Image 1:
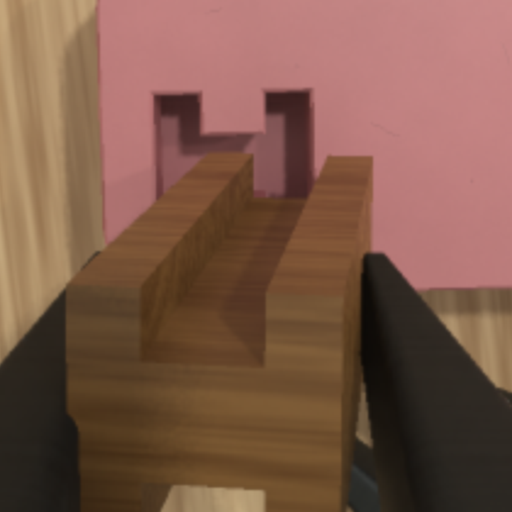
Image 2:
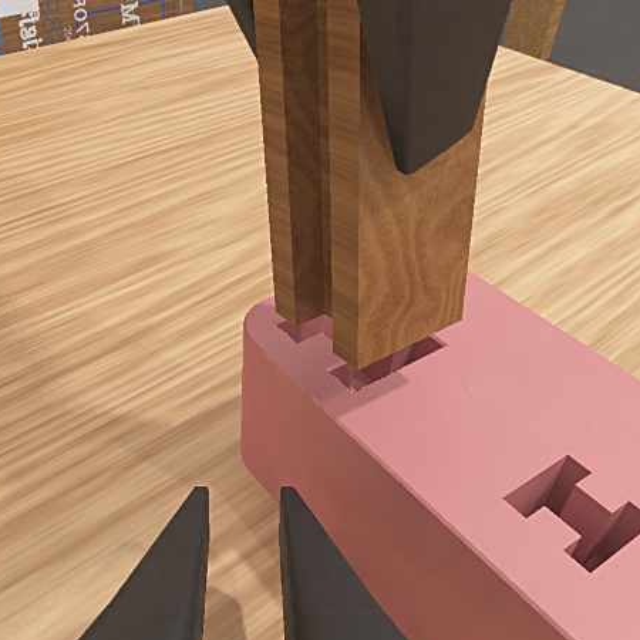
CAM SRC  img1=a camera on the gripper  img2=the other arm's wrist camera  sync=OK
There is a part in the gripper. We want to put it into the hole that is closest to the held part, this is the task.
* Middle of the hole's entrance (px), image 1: (233, 171)
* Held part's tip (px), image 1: (289, 235)
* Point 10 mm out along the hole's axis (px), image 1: (233, 180)
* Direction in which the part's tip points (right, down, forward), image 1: [0.13, -0.10, 0.99]
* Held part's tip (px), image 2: (366, 315)
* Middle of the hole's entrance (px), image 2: (359, 333)
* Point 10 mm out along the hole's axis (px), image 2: (365, 298)
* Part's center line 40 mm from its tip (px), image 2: (369, 118)
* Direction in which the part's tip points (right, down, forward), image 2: [0.08, 0.80, 0.60]
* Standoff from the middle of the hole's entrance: 14.7 mm
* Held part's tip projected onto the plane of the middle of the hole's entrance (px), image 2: (357, 369)
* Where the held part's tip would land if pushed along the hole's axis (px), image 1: (286, 217)
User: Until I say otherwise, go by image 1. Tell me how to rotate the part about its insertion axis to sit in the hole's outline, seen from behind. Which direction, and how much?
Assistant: Counterclockwise, 2 degrees
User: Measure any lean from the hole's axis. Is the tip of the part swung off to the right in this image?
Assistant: Yes.
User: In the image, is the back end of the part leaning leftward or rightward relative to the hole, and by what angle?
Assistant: Leftward, 8°
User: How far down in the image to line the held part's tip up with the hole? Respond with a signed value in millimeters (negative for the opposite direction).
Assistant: -8.3
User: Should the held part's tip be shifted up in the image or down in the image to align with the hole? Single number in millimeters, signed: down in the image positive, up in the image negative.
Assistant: -8.3
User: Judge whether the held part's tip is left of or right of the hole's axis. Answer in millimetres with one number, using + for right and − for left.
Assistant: +9.3
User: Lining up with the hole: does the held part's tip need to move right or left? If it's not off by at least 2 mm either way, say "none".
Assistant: Left
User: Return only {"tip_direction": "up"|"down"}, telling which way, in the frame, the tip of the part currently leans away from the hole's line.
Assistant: {"tip_direction": "up"}
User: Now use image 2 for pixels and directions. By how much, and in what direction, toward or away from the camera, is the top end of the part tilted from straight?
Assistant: 5° away from the camera
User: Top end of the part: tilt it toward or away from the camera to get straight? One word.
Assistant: toward
